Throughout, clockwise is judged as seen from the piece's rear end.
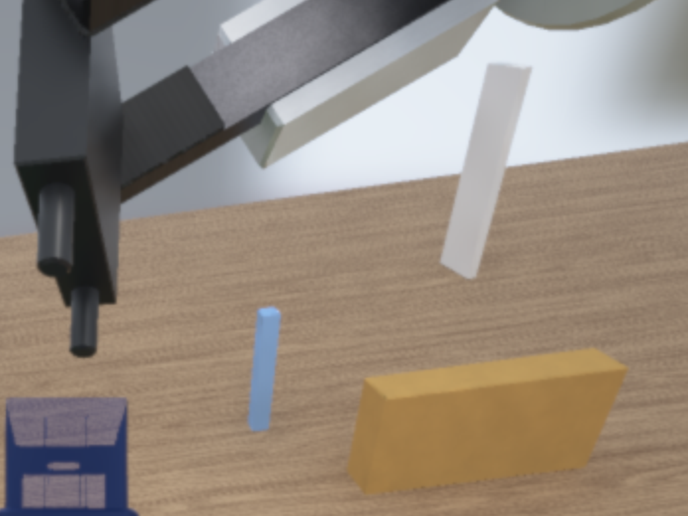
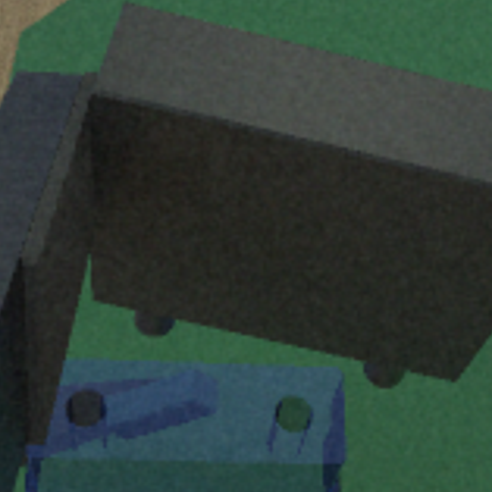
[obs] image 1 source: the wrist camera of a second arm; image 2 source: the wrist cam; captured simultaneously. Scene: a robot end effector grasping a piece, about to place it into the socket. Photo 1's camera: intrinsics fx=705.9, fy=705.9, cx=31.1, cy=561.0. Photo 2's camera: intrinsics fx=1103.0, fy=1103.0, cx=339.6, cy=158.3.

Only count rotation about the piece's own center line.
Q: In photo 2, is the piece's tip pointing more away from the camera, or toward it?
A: away
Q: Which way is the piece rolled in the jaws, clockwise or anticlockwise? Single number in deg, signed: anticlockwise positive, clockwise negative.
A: -11
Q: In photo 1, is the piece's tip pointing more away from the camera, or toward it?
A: toward
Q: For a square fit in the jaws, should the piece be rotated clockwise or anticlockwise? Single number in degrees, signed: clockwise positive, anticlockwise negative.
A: -11
